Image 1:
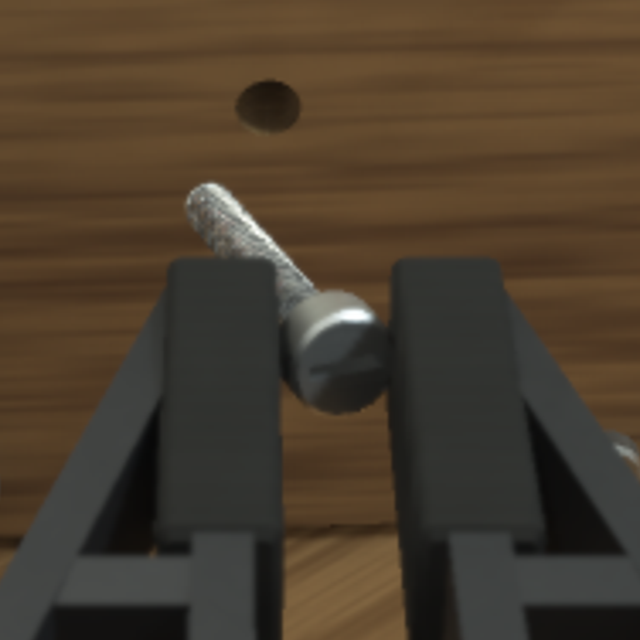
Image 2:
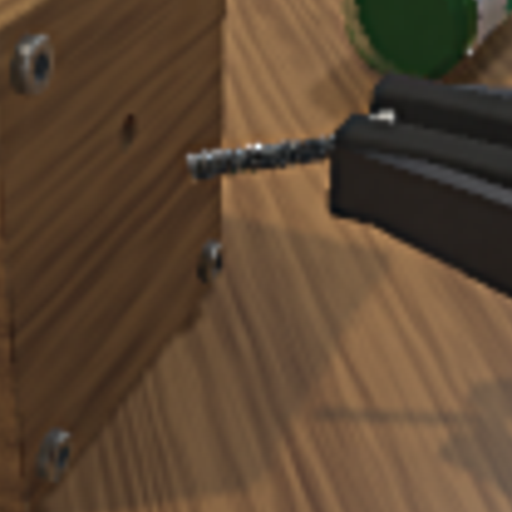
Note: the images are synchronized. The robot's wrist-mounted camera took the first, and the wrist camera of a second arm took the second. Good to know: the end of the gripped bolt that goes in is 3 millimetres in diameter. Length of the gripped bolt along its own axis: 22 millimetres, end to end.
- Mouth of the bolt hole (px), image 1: (268, 108)
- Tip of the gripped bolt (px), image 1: (207, 205)
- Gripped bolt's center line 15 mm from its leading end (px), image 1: (294, 306)
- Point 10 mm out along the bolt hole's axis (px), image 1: (278, 203)
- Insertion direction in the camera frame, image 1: [-0.05, -0.46, 0.89]
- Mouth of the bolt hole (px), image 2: (127, 133)
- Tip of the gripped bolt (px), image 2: (191, 168)
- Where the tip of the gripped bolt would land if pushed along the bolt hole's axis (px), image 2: (111, 150)
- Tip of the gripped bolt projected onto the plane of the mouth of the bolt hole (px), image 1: (202, 112)

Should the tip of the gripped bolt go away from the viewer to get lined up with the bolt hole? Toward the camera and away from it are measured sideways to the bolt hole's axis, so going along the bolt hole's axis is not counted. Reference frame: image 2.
Yes

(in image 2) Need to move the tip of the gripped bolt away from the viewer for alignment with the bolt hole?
Yes

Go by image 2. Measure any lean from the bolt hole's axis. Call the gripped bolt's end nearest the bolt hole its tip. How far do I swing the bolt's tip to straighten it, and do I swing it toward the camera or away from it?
7°, away from the camera

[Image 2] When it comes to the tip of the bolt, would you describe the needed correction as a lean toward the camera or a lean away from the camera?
Away

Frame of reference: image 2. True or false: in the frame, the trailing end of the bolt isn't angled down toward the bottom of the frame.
True

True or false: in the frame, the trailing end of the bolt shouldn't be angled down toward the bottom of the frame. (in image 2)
False

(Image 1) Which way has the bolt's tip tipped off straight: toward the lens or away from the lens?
Away from the lens, by 13°.

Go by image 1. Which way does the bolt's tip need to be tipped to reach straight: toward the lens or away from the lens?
Toward the lens, by 13°.
